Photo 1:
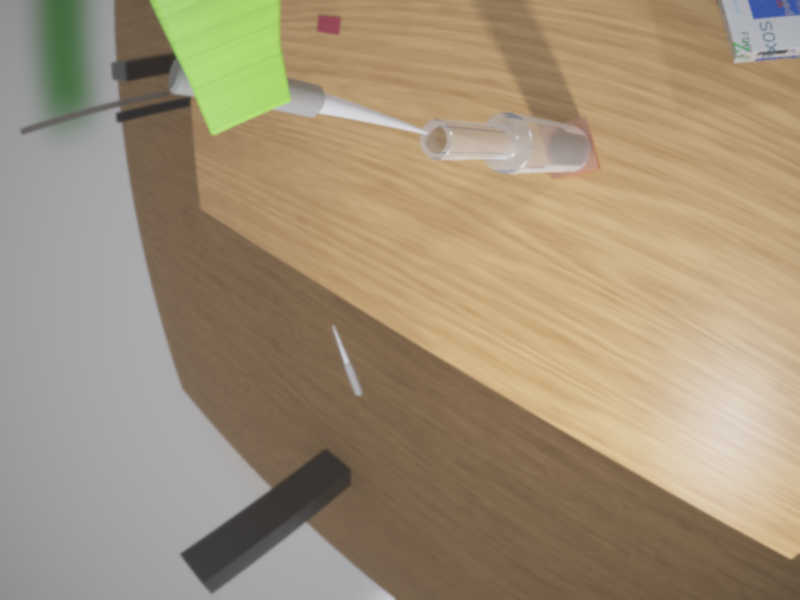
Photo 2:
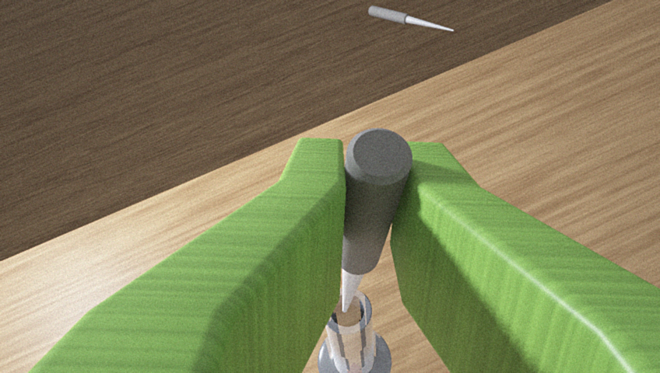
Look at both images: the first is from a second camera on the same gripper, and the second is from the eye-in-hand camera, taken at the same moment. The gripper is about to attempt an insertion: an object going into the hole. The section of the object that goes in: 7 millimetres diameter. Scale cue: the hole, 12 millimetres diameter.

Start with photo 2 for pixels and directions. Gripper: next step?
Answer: Tilt the object's back end 5° left and 9° to the far side, pivoting on its leading end. Move the object 0.004 m to the far side. Then push it straight in.
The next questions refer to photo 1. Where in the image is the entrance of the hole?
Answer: x=435, y=139
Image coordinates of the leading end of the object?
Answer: x=426, y=132
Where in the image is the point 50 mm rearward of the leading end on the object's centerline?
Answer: x=325, y=104
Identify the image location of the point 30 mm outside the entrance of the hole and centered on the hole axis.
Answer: x=384, y=138
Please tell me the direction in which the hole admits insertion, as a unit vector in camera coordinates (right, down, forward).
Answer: [0.68, -0.25, 0.68]
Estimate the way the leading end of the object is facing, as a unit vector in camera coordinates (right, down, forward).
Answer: [0.68, -0.08, 0.73]
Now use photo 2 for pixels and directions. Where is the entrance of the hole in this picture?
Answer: x=347, y=310
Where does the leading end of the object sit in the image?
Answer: x=344, y=310
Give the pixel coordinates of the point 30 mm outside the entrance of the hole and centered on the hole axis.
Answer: x=341, y=272
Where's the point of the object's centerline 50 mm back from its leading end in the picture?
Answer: x=356, y=260
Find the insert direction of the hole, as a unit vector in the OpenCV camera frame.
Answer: [0.08, 0.57, 0.81]
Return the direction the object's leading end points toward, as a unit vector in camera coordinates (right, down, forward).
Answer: [-0.03, 0.46, 0.89]
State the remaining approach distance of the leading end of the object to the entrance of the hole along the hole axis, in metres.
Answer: 0.009 m
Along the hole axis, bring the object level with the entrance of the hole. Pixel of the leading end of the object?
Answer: x=346, y=320
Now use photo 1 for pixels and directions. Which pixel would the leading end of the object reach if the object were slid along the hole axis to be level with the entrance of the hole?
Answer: x=439, y=133
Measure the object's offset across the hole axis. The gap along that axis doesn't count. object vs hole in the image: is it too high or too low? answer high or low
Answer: high
